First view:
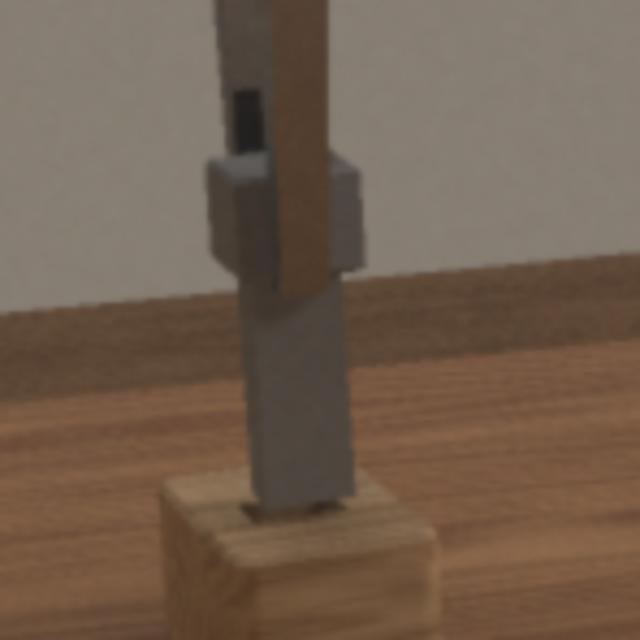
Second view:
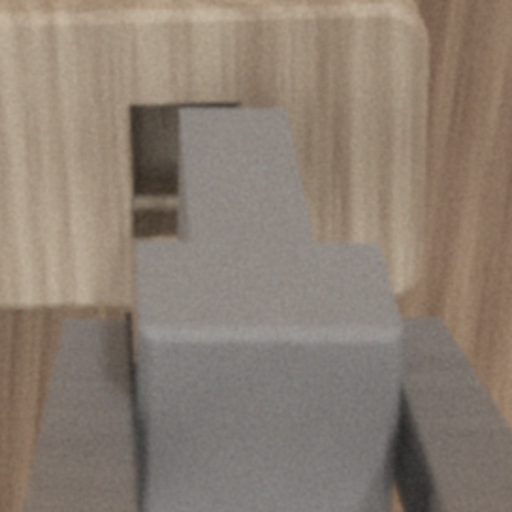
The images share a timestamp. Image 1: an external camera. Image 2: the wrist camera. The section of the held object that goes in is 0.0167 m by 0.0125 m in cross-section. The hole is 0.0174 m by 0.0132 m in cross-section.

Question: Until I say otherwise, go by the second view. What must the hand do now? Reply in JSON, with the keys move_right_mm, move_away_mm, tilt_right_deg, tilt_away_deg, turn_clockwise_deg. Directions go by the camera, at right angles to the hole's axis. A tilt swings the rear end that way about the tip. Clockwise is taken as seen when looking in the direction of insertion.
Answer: {"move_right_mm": -5.5, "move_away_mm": 0.8, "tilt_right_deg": 0, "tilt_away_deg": -1, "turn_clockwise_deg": -2}
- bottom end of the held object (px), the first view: x=303, y=493
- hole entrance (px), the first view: x=290, y=506
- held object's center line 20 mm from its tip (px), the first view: x=296, y=387
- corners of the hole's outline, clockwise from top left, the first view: x=236, y=504, x=325, y=491, x=345, y=509, x=254, y=522
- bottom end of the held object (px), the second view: x=230, y=173
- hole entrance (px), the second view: x=185, y=172
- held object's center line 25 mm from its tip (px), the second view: x=243, y=265
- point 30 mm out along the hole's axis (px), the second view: x=190, y=277
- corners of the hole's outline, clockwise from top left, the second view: x=129, y=106, x=238, y=104, x=239, y=236, x=133, y=238
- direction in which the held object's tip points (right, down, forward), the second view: [0.04, -0.38, 0.93]
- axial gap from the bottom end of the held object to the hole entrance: 4 mm
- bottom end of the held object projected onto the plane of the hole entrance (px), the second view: x=229, y=162
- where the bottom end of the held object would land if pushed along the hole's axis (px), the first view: x=304, y=513
